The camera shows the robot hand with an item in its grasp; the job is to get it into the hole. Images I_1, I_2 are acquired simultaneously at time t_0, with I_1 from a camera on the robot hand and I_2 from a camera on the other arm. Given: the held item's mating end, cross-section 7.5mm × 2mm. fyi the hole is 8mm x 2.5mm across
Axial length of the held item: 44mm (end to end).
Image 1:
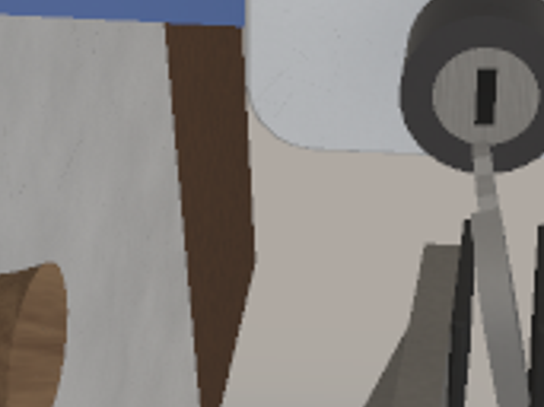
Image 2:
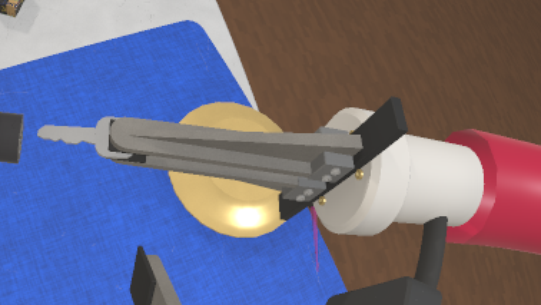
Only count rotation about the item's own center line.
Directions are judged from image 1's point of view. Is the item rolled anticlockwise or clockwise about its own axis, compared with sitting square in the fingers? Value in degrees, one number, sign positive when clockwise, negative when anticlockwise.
-12
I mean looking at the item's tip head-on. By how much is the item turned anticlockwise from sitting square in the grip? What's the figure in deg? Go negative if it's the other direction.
-12
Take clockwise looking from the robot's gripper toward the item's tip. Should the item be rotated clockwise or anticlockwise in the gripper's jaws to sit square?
Clockwise
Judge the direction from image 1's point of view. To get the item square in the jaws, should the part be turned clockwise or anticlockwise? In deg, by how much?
12° clockwise
